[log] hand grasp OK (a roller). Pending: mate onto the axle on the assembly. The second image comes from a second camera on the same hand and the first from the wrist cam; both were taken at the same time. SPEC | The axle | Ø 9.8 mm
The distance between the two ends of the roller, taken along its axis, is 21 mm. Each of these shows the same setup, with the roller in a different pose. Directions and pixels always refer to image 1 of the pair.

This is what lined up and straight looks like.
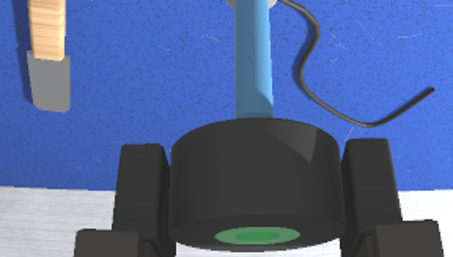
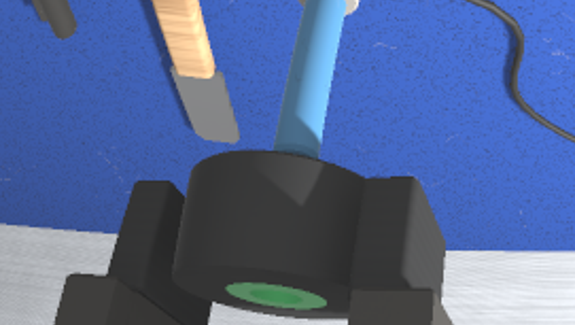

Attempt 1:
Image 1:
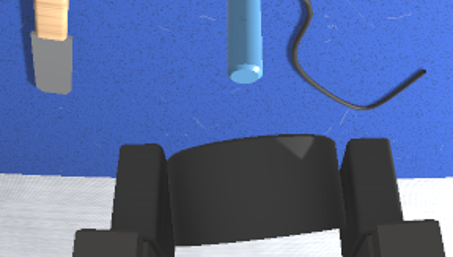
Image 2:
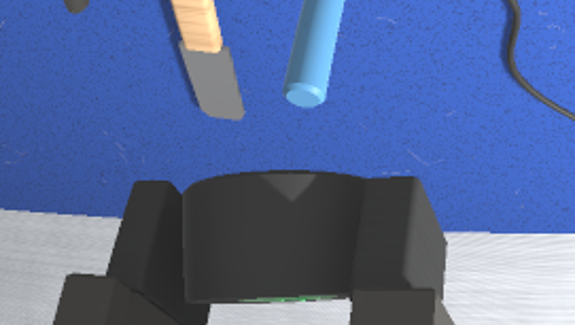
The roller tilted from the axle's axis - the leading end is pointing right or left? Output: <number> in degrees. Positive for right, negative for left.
-5
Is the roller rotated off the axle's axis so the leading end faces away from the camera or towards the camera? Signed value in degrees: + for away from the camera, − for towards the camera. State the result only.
-13
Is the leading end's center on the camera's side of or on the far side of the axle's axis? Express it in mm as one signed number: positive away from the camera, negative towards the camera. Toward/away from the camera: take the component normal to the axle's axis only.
-4.2
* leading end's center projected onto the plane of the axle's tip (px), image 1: (249, 68)

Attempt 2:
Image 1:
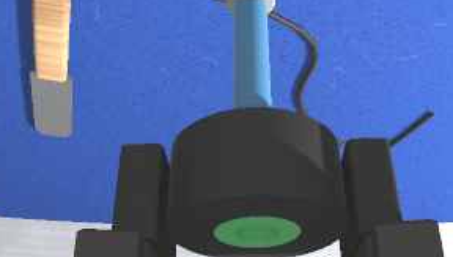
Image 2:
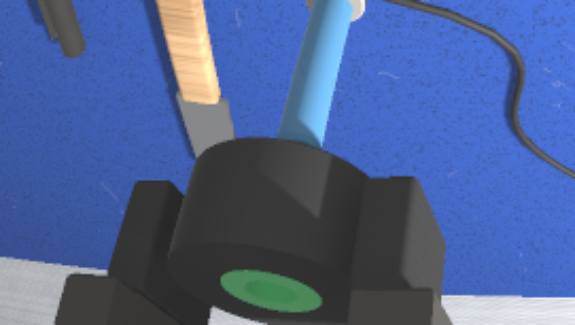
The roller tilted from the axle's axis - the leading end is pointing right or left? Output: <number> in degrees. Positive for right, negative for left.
0
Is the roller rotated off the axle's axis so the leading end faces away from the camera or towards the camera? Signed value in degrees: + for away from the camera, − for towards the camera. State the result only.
+3
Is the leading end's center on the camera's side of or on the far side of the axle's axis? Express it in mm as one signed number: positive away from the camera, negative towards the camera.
+0.2
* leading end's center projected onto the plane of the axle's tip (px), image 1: (254, 117)

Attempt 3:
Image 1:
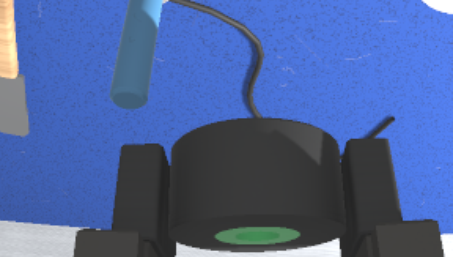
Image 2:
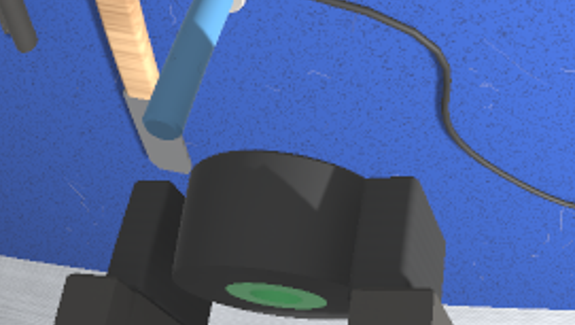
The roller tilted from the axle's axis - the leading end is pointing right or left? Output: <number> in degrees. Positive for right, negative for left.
-2
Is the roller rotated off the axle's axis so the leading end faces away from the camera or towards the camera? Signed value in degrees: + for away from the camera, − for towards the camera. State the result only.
-7
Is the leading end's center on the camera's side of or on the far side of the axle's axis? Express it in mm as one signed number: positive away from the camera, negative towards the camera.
+2.9
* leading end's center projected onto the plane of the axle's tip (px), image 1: (254, 117)

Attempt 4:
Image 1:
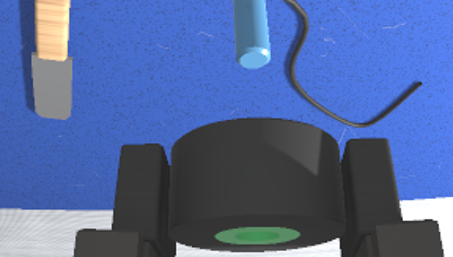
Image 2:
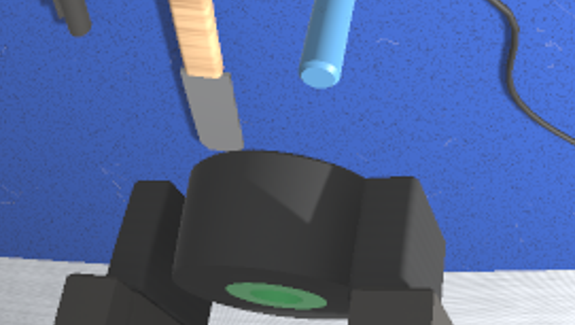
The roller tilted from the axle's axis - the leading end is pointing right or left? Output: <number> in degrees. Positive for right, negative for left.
+2
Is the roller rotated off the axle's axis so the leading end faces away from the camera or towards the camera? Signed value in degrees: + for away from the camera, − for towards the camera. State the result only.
-5
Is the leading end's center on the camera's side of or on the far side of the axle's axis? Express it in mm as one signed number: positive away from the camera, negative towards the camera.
-1.3
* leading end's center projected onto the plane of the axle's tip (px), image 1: (248, 58)

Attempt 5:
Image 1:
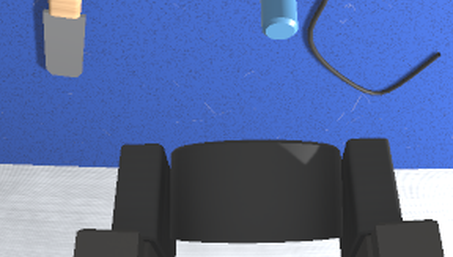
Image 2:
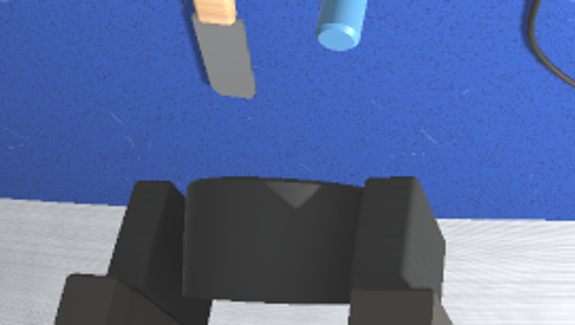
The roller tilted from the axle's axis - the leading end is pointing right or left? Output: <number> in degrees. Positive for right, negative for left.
+1
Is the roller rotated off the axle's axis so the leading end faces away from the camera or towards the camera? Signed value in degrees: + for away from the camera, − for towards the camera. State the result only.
-15
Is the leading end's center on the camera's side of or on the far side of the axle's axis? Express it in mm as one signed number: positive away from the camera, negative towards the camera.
+4.5
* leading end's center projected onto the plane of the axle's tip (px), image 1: (253, 42)
